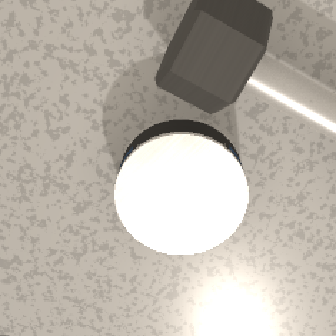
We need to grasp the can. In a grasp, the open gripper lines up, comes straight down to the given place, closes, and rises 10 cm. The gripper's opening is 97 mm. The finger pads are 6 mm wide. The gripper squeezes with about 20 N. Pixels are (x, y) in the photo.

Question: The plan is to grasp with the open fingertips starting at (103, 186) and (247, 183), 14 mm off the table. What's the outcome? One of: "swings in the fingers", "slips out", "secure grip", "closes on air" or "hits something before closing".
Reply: secure grip
